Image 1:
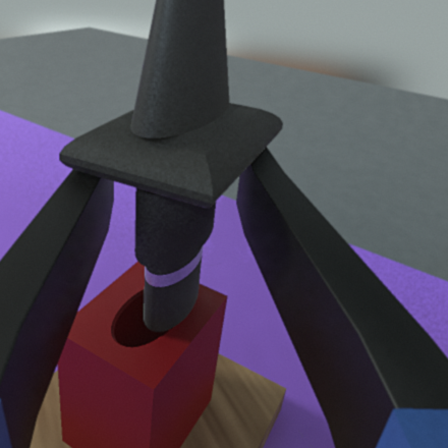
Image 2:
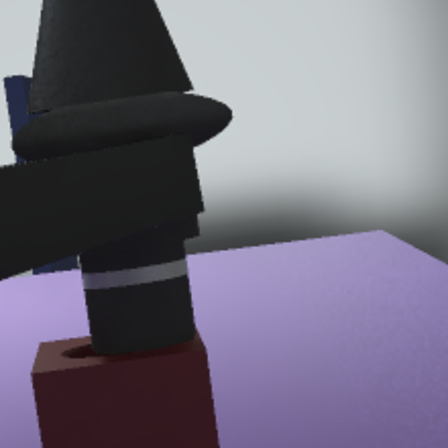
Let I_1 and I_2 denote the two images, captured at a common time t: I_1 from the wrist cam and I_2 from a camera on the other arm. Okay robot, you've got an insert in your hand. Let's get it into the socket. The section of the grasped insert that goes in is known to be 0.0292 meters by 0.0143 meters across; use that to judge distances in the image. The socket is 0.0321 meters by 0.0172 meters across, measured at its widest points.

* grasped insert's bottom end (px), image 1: [171, 304]
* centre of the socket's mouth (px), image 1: [150, 312]
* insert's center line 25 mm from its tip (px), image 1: [176, 242]
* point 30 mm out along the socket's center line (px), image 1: [155, 236]
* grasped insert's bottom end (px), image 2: [145, 345]
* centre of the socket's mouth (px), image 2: [119, 346]
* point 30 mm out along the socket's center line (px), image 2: [104, 241]
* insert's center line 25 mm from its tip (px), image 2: [132, 256]
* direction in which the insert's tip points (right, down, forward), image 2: [0.14, 0.99, 0.09]
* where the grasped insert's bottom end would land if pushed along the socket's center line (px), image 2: [145, 346]
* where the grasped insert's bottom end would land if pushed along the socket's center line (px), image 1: [171, 305]

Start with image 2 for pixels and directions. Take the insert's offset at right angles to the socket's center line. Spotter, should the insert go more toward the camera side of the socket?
No

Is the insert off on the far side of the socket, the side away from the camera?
No

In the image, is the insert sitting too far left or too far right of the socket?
Right

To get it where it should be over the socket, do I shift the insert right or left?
left

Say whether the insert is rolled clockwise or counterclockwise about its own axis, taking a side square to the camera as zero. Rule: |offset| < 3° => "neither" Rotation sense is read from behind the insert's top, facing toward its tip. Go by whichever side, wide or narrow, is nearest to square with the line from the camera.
counterclockwise

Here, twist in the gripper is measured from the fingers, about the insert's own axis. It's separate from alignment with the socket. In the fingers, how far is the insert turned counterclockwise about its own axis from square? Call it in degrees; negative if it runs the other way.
-28.0

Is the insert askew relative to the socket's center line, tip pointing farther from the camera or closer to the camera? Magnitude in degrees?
1.2° closer

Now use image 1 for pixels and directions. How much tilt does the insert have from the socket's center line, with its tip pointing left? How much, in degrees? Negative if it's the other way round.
-1.1

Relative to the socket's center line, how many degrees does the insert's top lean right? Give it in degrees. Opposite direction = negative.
-1.1
